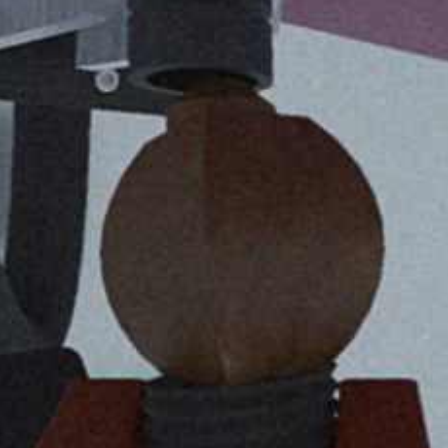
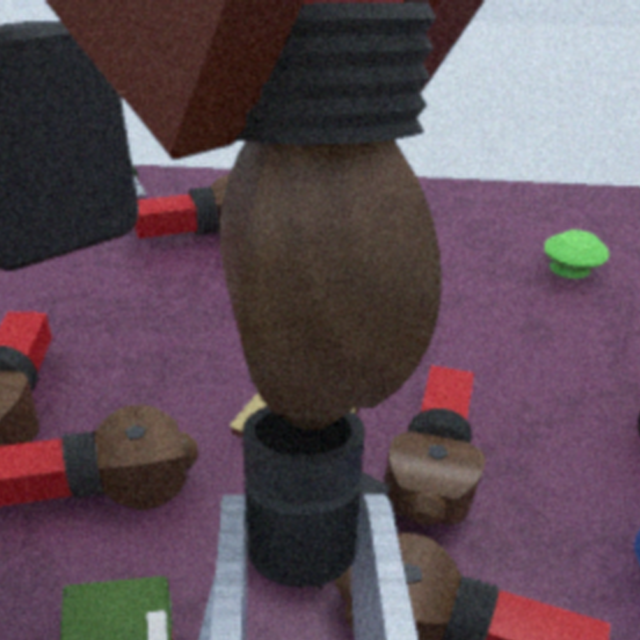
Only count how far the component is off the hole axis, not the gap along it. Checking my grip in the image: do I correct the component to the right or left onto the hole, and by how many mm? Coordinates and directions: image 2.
Left, 1.2 mm
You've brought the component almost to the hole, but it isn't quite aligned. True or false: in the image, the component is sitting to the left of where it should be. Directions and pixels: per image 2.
False
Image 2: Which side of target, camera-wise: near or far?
Far.
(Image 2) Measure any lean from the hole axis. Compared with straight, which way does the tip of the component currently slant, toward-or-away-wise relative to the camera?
Toward the camera
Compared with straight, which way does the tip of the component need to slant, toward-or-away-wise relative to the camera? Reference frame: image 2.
Away from the camera
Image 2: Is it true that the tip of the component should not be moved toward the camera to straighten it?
Yes
